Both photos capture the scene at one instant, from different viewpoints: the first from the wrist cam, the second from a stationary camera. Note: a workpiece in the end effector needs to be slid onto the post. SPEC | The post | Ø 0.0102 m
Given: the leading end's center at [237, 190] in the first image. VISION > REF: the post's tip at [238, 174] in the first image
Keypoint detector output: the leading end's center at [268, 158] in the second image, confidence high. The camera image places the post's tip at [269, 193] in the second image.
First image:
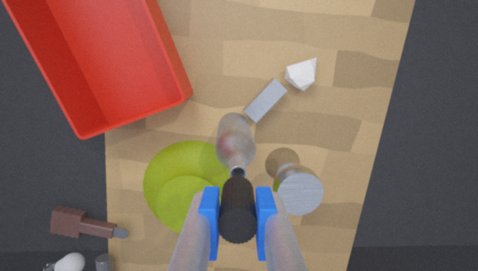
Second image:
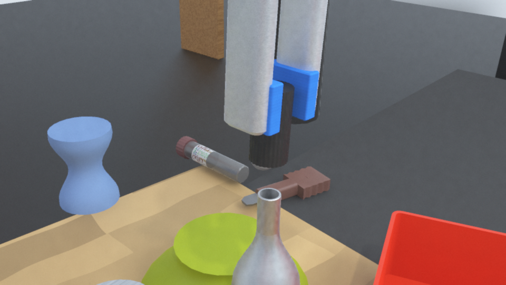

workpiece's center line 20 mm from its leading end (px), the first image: [237, 210]
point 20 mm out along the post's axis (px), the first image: [239, 190]
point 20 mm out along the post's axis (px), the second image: [271, 152]
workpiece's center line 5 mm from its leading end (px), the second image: [269, 148]
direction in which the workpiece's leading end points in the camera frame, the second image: [-0.05, 0.90, 0.43]
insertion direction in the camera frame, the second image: [-0.02, 0.89, 0.45]
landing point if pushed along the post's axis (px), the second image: [267, 191]
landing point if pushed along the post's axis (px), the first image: [236, 177]
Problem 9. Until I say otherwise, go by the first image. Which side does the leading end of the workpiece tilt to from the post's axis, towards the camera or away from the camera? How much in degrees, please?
1 degree away
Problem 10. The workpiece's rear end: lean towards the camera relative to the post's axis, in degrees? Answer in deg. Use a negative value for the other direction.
1
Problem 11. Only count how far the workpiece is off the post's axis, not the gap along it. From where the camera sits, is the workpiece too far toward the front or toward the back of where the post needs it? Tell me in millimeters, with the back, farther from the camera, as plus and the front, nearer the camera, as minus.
+2.0 mm
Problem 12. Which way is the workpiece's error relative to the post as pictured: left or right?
Left
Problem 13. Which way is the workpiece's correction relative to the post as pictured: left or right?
Right
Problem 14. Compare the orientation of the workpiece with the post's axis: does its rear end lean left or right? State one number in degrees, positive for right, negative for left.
-2
